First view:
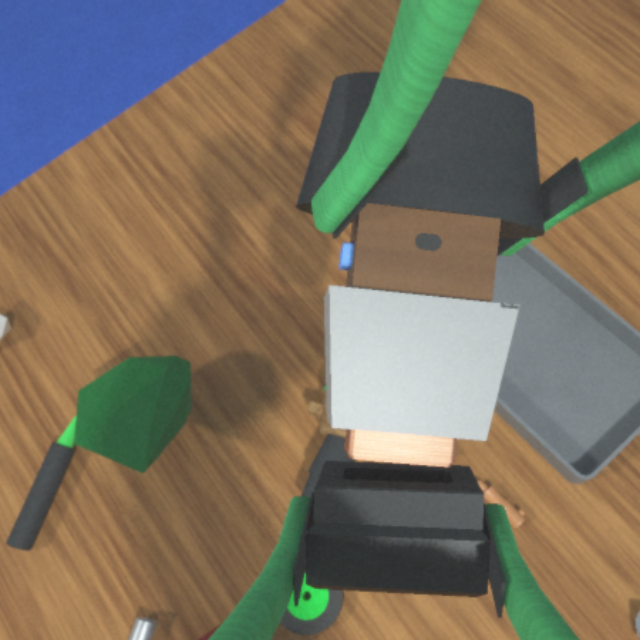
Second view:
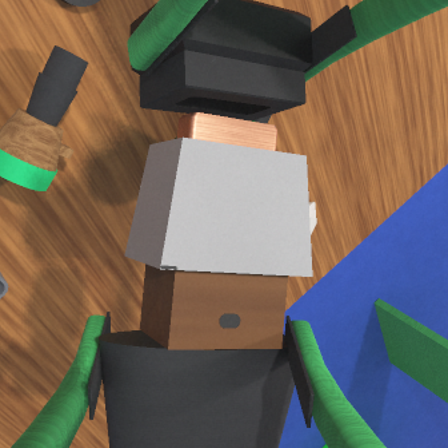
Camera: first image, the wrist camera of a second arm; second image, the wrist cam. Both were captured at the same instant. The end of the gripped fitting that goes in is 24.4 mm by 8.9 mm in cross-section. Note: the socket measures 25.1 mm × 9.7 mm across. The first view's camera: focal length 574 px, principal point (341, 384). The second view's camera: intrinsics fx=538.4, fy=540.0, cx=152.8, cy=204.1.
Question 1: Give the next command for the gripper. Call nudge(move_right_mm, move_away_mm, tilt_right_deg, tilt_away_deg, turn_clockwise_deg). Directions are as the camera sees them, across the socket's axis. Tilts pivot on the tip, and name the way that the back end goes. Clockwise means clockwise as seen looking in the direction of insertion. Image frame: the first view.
nudge(-0.1, 2.1, -4, -6, 9)

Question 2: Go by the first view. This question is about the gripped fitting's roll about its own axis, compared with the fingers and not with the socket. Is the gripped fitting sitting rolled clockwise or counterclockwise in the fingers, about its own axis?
Clockwise
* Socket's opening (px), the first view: (397, 475)
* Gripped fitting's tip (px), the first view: (398, 459)
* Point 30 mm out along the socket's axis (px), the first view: (401, 346)
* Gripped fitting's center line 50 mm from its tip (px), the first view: (419, 240)
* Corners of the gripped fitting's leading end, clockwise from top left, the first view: (346, 452), (442, 460), (452, 467), (349, 459)
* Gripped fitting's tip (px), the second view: (228, 121)
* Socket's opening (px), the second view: (223, 106)
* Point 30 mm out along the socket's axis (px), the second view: (227, 224)
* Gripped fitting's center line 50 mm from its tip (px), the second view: (210, 321)
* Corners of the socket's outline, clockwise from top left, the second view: (170, 105), (192, 96), (273, 107), (249, 115)
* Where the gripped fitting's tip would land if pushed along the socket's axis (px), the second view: (228, 104)
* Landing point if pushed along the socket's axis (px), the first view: (397, 477)

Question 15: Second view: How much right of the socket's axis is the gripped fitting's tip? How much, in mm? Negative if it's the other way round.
1.3

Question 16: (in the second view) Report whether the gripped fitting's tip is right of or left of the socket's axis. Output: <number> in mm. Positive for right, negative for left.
1.3
